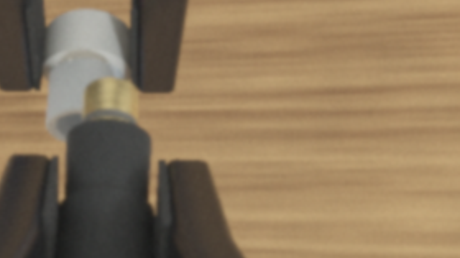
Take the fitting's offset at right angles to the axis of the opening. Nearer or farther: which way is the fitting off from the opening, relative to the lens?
Nearer
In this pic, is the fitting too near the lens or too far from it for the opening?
Too near
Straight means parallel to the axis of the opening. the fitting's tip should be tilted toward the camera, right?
yes
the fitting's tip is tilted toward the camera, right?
no
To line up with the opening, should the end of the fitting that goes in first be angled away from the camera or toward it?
toward
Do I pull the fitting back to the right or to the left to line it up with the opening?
left
